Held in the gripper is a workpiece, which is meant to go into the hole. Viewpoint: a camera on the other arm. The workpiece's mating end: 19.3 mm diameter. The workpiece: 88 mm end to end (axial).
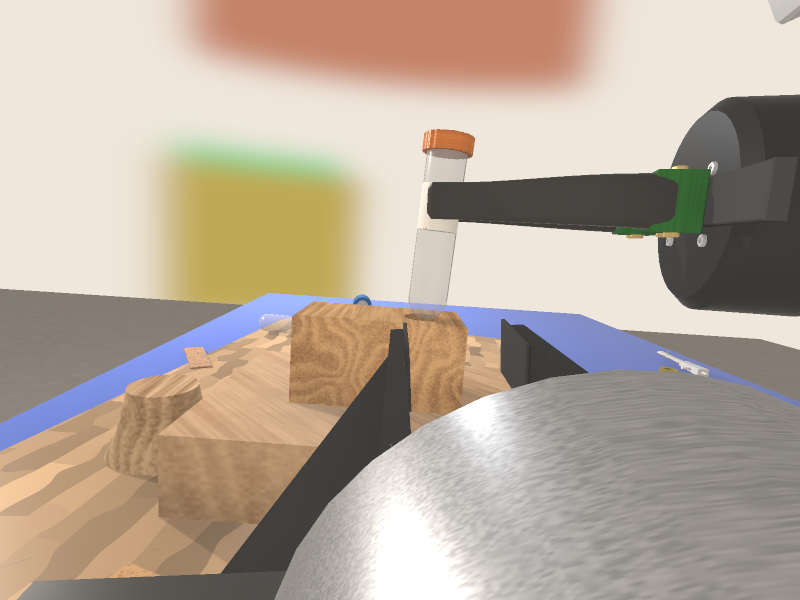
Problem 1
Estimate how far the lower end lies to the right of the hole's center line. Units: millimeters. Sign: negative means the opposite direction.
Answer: +0.7

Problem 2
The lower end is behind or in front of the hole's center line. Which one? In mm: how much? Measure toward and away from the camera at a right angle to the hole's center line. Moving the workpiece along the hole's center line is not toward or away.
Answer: Hard to tell from this view: somewhere between 7.0 mm in front and 5.0 mm behind. I'd look again from closer, or from another side.
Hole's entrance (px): (423, 317)
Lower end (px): (425, 317)
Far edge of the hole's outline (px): (424, 313)
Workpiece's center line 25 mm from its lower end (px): (431, 268)
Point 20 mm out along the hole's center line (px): (427, 278)
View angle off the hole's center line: 79 deg
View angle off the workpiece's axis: 80 deg

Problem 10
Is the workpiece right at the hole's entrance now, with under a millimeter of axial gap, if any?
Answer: Yes
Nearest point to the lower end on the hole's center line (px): (423, 316)
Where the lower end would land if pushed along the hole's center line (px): (425, 318)
